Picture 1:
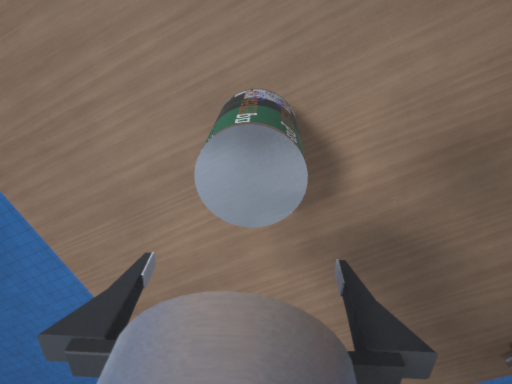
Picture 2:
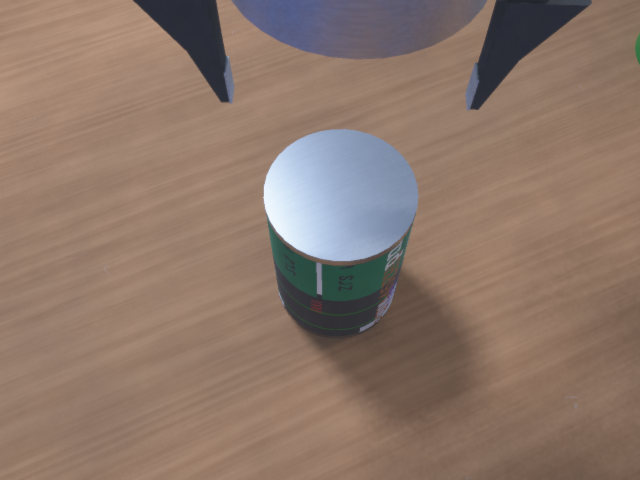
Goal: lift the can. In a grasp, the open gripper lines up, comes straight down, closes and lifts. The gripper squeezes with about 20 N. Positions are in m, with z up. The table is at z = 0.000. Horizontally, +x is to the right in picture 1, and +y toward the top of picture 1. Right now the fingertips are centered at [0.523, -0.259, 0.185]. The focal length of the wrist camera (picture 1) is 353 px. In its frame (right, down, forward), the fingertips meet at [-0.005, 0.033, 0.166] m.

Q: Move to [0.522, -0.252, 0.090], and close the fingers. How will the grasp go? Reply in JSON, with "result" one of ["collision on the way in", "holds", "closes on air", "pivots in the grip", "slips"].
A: {"result": "holds"}

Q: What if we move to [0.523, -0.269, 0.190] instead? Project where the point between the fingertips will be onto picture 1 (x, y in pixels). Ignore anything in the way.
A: [244, 283]

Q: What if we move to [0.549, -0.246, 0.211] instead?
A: [306, 278]
